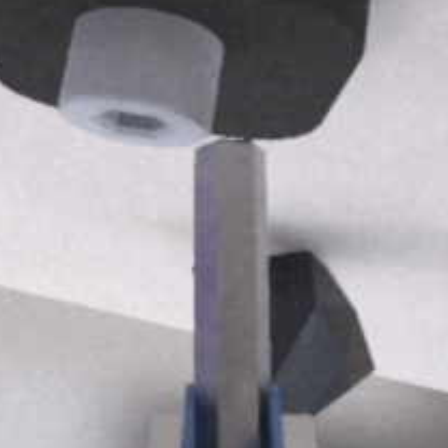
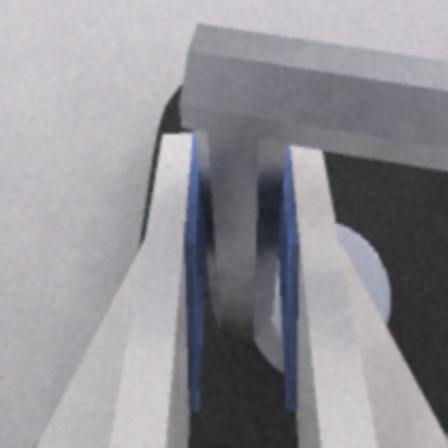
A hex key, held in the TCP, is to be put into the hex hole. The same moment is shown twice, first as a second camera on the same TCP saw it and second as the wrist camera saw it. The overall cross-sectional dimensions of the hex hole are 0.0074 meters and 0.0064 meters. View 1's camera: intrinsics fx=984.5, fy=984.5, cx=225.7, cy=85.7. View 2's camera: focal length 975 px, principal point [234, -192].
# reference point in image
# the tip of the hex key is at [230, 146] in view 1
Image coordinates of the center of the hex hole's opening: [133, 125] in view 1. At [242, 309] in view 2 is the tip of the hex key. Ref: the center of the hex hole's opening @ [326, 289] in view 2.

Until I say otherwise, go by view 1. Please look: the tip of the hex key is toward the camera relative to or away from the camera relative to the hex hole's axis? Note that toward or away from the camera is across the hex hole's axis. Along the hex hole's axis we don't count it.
toward
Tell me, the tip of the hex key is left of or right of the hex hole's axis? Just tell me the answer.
right
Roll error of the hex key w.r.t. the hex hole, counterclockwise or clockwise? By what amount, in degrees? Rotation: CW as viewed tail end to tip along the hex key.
clockwise, 5°
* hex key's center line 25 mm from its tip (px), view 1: [232, 427]
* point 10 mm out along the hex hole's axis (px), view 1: [115, 225]
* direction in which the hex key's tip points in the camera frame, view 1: [-0.01, -0.95, 0.32]
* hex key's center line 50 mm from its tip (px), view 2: [240, 111]
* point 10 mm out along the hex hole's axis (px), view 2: [346, 263]
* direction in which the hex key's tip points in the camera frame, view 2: [0.01, 0.66, 0.75]
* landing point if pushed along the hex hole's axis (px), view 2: [239, 313]
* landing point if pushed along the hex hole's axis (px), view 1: [232, 130]
